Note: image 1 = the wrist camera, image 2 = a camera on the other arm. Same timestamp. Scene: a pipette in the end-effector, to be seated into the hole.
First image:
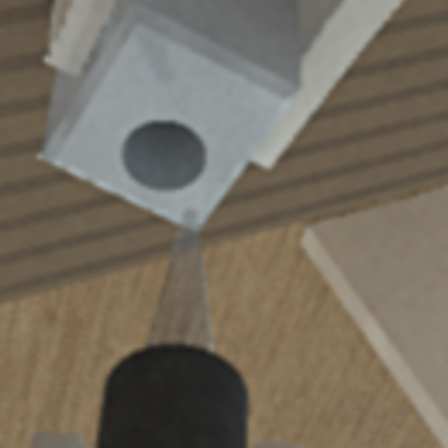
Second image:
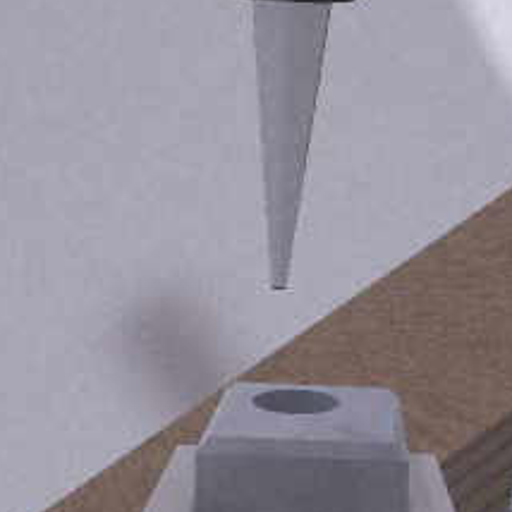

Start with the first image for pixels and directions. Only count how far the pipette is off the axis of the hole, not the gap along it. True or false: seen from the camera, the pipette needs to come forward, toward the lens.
False

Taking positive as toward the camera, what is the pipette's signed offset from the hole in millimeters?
+3.2 mm

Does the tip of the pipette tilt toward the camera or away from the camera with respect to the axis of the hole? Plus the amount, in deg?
Away, 2.3°
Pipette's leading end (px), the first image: (190, 214)
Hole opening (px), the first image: (164, 156)
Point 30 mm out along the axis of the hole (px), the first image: (153, 277)
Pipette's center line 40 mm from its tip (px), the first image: (175, 397)
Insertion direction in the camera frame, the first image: [0.06, -0.72, 0.69]
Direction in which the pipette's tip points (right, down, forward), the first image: [0.08, -0.69, 0.72]
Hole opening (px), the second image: (296, 401)
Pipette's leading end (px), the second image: (278, 288)
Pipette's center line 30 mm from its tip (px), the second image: (288, 70)
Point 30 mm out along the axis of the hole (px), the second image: (301, 207)
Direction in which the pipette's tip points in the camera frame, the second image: [-0.05, 0.94, 0.34]
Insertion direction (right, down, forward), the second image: [-0.03, 0.95, 0.31]
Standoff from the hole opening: 18.7 mm
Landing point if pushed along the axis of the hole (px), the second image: (275, 409)
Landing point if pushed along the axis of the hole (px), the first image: (195, 141)

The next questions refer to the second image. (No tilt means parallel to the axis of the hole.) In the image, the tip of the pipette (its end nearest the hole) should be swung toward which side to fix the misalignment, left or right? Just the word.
right

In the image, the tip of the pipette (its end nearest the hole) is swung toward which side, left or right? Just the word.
left
